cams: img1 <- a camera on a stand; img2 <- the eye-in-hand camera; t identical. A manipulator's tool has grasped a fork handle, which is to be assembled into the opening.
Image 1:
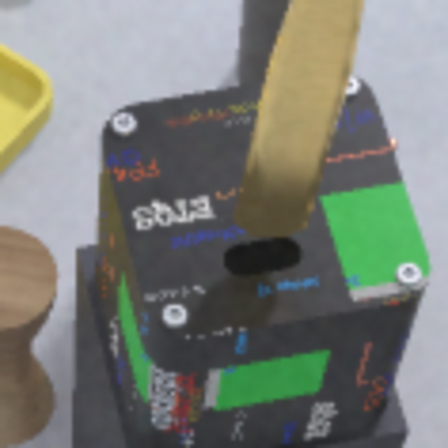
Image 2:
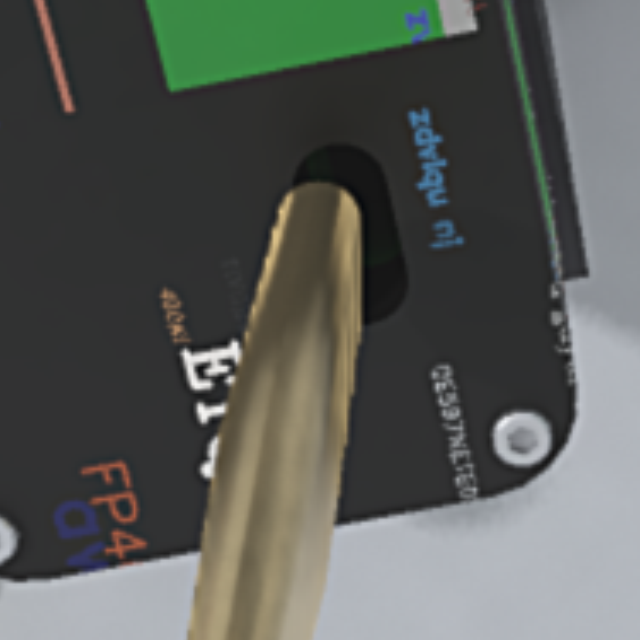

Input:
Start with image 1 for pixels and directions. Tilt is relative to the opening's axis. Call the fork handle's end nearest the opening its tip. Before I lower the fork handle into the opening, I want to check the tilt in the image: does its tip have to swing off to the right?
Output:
Yes
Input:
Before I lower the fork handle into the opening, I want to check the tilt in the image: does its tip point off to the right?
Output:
No
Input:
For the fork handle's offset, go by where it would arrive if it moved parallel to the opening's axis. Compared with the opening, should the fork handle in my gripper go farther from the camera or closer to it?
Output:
It should go closer to the camera.
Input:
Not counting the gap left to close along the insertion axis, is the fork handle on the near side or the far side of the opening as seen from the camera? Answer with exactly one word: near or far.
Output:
far
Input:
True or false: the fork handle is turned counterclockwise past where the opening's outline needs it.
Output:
False
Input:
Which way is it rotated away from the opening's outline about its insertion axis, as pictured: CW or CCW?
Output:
CW
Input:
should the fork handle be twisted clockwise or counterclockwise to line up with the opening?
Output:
counterclockwise
